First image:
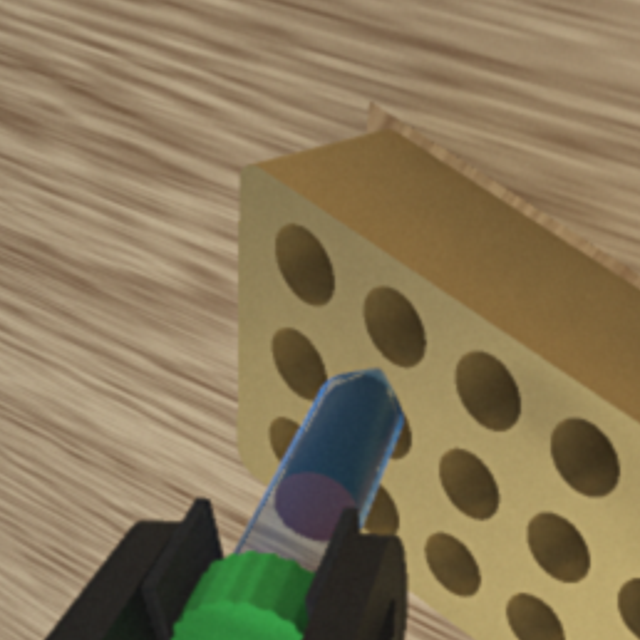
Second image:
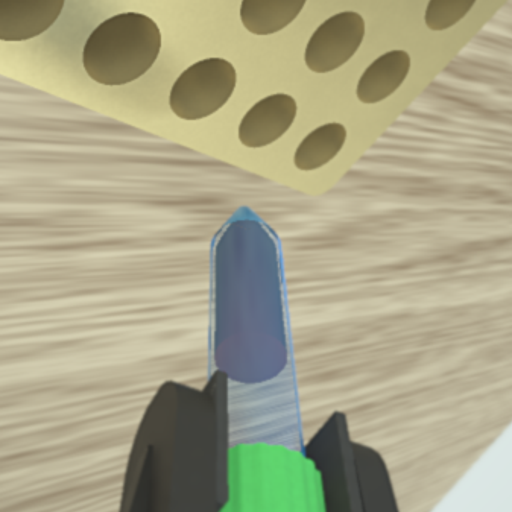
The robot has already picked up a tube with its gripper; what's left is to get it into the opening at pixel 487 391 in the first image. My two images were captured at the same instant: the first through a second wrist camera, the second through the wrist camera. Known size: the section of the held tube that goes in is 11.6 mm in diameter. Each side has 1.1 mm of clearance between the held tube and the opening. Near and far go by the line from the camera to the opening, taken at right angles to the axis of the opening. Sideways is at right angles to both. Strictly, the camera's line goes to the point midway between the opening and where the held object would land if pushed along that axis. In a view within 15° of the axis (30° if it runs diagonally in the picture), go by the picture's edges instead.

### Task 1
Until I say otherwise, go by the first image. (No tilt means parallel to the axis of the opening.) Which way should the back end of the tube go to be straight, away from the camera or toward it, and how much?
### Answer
Away from the camera, 26.2 degrees.
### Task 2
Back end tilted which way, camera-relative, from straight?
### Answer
Toward the camera.
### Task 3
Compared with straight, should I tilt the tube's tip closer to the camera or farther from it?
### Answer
Closer to the camera.
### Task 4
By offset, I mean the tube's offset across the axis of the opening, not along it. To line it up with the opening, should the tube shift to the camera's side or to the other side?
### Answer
the other side
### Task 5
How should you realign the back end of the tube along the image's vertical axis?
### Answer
Tilt it up
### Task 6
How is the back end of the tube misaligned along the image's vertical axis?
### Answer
Tilted down
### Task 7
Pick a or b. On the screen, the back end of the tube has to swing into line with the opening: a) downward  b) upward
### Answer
b
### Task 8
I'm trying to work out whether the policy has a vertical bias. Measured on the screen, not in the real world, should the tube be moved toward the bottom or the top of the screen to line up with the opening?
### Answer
Bottom
